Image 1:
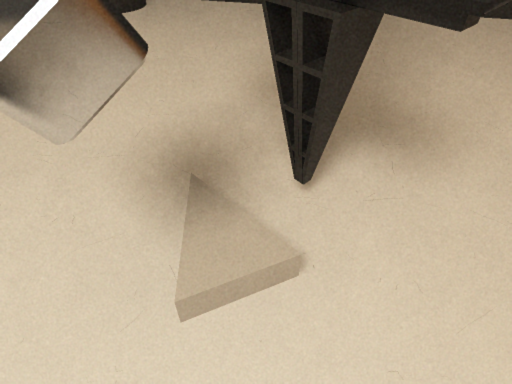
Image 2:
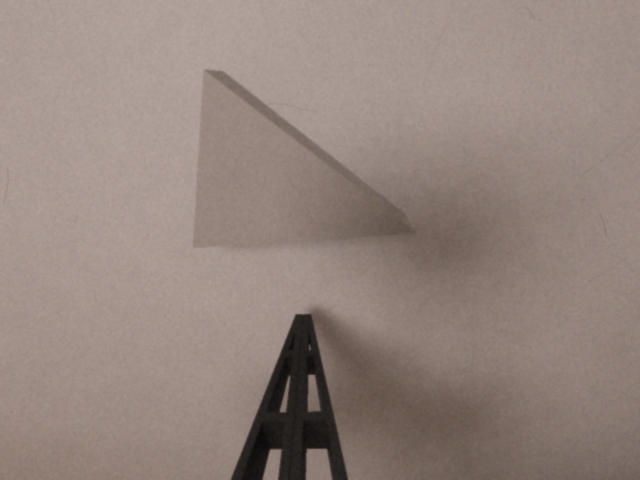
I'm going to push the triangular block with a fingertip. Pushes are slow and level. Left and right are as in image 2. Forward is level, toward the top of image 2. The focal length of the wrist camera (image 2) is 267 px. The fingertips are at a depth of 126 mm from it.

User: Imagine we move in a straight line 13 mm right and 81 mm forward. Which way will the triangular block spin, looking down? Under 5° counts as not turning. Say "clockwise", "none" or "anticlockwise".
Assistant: anticlockwise

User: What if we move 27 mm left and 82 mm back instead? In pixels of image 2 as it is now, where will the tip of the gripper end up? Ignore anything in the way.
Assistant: [264, 410]

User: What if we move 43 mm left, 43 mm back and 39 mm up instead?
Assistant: [202, 458]

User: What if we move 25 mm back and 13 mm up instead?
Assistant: [304, 376]

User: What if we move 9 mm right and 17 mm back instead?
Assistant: [322, 342]

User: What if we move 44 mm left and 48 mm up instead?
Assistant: [158, 436]
